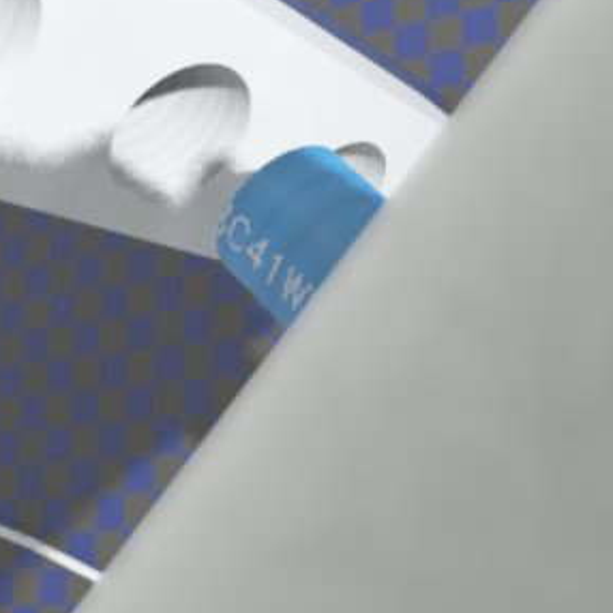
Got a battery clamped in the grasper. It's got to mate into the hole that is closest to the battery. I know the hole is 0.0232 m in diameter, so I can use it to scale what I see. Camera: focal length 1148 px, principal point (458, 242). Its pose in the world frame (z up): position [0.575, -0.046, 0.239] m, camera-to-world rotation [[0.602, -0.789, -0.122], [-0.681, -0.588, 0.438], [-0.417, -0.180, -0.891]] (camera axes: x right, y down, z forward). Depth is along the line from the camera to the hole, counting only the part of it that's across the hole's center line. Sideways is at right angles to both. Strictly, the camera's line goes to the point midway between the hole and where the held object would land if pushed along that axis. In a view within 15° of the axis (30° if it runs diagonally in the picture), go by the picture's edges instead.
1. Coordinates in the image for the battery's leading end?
(280, 208)
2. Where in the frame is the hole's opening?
(183, 135)
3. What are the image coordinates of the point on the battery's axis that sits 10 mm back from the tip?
(327, 253)
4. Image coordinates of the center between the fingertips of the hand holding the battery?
(469, 369)
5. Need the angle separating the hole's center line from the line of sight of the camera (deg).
51
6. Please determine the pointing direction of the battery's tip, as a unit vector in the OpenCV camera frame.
[-0.67, -0.60, 0.44]
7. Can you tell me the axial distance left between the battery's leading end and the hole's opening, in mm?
19.0
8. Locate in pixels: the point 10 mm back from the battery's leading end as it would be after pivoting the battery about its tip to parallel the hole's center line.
(327, 253)
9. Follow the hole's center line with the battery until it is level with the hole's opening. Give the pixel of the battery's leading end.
(197, 131)
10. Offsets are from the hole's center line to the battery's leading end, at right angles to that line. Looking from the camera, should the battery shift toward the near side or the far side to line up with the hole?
Near side
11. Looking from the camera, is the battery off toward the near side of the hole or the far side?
Far side
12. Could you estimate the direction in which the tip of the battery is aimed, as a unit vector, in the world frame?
[0.01, 1.00, 0.00]
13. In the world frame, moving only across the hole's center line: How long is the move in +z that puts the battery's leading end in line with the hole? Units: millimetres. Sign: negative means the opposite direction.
2.0
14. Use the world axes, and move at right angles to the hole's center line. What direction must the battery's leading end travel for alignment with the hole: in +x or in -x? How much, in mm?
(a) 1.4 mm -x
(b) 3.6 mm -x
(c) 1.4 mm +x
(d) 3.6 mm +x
a
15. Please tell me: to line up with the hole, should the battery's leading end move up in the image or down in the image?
down
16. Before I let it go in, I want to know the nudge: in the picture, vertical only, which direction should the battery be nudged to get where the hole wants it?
Down
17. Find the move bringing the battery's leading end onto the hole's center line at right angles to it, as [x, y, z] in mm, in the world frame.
[-1.4, 0.0, 2.0]
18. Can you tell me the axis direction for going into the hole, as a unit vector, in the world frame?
[0.00, 1.00, 0.00]
